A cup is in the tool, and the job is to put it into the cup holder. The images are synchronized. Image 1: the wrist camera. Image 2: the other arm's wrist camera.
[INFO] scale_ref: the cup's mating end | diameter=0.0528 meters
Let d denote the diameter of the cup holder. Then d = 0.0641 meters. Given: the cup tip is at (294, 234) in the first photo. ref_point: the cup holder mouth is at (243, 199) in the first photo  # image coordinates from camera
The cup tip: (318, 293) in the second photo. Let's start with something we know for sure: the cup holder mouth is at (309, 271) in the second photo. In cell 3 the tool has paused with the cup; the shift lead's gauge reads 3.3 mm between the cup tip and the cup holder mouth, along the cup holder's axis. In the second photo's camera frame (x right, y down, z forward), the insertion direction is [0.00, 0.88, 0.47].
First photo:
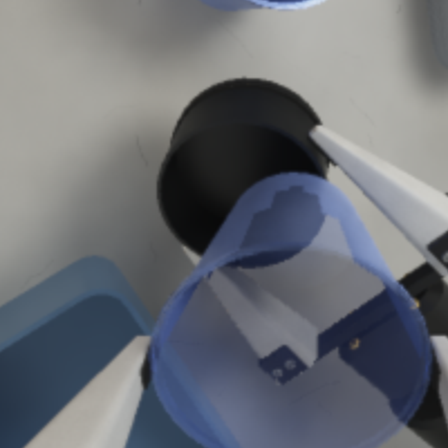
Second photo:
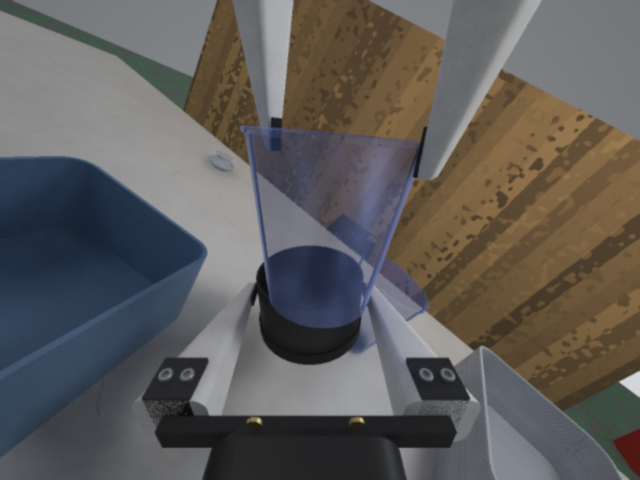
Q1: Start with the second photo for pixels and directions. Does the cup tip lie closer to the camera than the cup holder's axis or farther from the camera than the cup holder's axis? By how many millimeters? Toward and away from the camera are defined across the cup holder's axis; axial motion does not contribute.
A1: 24 mm closer
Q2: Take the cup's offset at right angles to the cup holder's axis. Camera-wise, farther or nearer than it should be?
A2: Nearer
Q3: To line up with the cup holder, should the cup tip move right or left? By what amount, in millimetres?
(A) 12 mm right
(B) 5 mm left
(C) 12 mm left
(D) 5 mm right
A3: B
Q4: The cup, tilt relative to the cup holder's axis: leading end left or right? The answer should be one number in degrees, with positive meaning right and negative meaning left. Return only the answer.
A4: -5
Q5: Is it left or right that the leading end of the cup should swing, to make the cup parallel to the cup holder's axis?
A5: Right
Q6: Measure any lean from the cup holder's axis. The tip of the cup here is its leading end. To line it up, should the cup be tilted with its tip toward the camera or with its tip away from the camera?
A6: Tilt it 5° with its tip away from the camera.
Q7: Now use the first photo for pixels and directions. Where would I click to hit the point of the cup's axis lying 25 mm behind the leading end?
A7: (293, 266)
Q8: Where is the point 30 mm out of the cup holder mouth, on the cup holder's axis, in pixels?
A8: (235, 243)
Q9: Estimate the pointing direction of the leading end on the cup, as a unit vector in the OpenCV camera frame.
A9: [0.00, -0.42, 0.91]
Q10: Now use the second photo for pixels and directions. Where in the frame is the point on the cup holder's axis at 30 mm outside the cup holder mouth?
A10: (309, 229)
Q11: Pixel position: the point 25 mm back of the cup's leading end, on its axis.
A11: (322, 252)
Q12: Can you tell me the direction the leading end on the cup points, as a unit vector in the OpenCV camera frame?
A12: [-0.08, 0.92, 0.39]
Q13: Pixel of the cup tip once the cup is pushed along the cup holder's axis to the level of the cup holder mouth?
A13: (318, 297)
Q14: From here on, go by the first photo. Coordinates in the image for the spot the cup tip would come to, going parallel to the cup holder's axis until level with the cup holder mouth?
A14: (294, 230)
